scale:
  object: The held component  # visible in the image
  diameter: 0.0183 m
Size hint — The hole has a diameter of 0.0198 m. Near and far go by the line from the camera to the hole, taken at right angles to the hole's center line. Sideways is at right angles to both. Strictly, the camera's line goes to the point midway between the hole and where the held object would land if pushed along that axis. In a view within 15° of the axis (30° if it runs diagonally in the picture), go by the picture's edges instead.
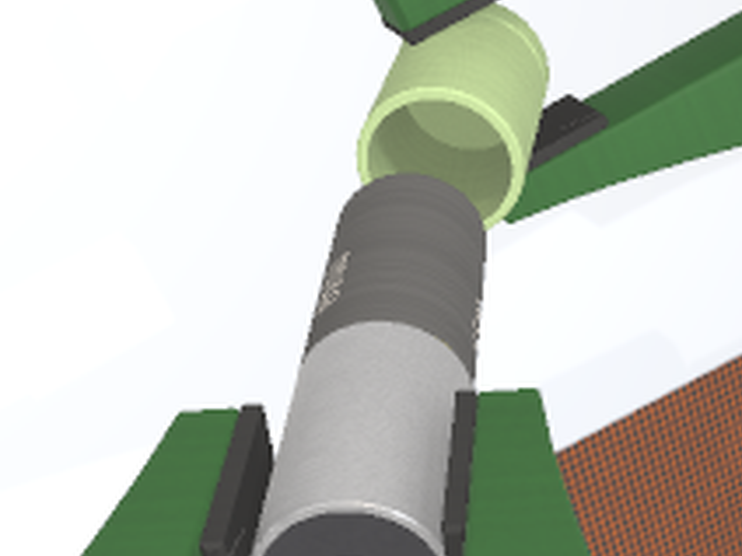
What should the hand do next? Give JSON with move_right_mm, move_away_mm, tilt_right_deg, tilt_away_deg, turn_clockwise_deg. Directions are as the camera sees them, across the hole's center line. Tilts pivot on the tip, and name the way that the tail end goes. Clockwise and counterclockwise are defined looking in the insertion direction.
{"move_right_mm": 0.2, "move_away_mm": 2.0, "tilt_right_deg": -5, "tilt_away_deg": 2, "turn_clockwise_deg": 0}
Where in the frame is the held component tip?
[412, 238]
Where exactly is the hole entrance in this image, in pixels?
[439, 166]
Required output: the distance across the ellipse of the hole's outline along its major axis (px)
148
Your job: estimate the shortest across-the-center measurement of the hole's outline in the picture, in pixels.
128
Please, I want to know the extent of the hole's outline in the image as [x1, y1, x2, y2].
[367, 99, 512, 230]
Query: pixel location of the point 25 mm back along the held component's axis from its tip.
[393, 347]
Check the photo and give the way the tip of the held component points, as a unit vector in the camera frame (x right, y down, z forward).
[-0.06, -0.54, 0.84]
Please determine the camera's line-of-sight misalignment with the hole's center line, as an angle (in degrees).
28
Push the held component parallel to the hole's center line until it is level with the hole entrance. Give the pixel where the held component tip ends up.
[443, 153]
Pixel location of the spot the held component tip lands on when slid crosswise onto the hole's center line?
[408, 252]
